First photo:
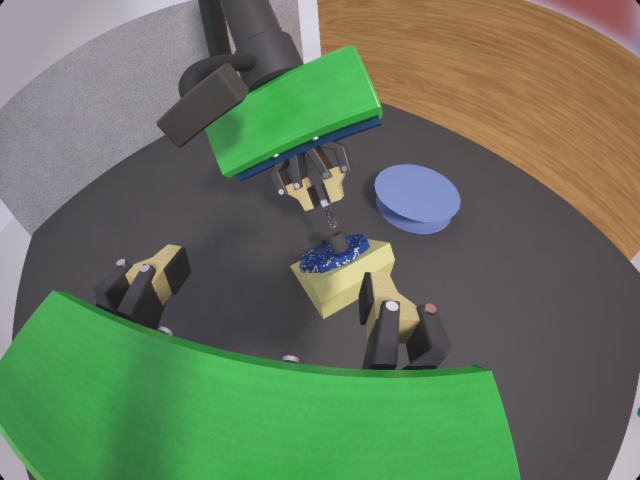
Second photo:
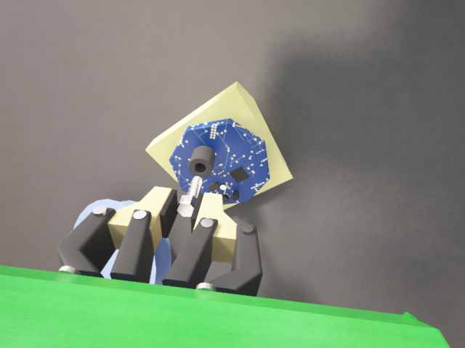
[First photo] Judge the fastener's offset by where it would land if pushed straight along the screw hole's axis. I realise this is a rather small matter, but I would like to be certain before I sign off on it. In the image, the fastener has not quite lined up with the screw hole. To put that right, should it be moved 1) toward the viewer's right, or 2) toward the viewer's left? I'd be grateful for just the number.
2
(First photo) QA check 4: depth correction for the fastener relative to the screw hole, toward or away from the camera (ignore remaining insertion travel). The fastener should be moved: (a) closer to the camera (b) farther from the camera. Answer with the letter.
a
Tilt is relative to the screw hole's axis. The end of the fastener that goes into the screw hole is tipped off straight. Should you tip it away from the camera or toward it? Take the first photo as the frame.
toward
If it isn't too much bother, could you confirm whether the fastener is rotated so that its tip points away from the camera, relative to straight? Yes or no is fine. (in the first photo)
Yes
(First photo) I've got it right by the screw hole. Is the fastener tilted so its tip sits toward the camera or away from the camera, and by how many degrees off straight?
Tip away from the camera, 3°
